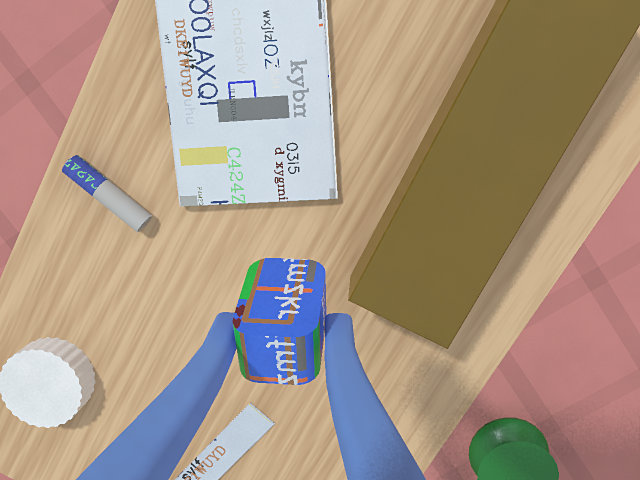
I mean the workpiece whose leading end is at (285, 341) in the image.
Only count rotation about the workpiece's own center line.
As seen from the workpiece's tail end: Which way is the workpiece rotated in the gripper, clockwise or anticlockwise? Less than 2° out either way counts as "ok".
Clockwise

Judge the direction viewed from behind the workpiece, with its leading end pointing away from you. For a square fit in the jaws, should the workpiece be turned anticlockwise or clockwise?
Anticlockwise

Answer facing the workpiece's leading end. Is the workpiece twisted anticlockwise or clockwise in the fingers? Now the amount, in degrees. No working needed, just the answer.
5° anticlockwise
